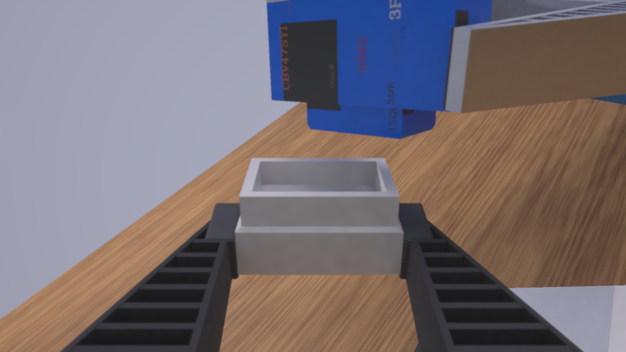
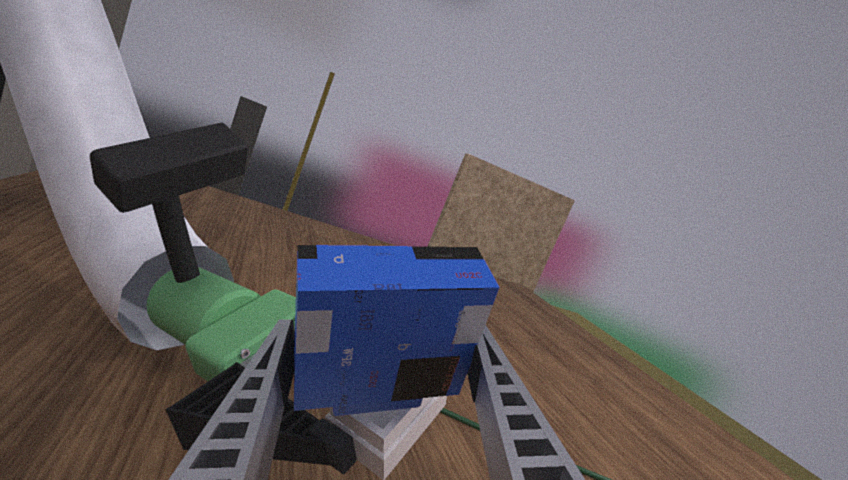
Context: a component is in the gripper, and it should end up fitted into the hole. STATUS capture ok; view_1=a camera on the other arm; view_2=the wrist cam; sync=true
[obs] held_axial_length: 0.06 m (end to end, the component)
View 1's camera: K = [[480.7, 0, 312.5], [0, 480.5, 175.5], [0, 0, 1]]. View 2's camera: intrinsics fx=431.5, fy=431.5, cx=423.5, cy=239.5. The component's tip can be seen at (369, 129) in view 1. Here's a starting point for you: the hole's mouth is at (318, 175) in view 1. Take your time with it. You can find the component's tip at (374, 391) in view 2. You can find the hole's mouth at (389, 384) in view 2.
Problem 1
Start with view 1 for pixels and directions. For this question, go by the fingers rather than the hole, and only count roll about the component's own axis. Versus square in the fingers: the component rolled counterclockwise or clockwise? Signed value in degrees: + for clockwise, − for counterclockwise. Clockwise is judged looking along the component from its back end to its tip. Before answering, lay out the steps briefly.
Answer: Across its tip, its midline runs from (328, 125) to (416, 134)
Square in the fingers, that would run from (334, 124) to (411, 135)
So it's rolled about 10° counterclockwise
Answer: -10
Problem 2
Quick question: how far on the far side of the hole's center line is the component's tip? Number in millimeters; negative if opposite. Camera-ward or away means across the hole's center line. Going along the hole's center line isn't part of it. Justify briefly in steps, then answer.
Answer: View 1: tip at (369, 129), hole at (318, 175)
View 2: tip at (374, 391), hole at (389, 384)
Let g be the gap along the axis, d the offset away from view 1's camera, and s the offset to the right in view 1
s ≈ 14.2 mm
In view 1 it looks 13.2 mm out along the axis: 0.92 g + 0.39 d - 0.02 s = 13.2
In view 2 it looks -2.5 mm out along the axis: 0.65 g - 0.51 d - 0.57 s = -2.5
Solving: g = 12.5 mm, d = 5.0 mm
Answer: 5.0
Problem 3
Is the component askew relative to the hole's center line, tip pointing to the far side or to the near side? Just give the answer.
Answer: Near side
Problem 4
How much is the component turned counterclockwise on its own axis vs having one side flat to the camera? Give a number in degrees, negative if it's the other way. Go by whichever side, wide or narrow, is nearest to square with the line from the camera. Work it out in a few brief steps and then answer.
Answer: Across its tip, its midline runs from (328, 125) to (416, 134)
Square to the camera, that would run from (317, 129) to (423, 128)
So it's rolled about 34° clockwise
Answer: -34
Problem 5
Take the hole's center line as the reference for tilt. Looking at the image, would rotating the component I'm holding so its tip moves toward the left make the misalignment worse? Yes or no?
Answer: No
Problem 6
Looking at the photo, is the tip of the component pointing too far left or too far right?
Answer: It's pointing too far right.
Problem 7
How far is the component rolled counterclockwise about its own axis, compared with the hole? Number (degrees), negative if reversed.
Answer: -41
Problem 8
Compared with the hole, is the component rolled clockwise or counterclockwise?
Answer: Clockwise
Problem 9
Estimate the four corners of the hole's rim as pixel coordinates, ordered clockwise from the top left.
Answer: (260, 161), (376, 161), (386, 191), (251, 191)
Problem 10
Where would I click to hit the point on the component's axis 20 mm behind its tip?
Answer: (369, 57)
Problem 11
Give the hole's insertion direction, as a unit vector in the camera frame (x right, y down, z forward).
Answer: [0.00, 0.92, 0.39]
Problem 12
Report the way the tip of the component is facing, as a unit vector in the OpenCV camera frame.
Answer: [0.03, 0.97, 0.26]
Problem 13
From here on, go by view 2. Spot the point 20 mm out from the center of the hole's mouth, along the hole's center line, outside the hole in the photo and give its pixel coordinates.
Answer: (390, 349)
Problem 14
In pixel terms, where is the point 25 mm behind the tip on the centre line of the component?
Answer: (383, 346)
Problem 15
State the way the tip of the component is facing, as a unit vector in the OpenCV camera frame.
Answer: [-0.19, 0.81, 0.55]
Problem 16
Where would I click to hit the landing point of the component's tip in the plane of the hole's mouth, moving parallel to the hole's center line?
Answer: (374, 413)
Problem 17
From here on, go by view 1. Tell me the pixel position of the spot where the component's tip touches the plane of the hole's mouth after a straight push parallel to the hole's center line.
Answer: (367, 170)
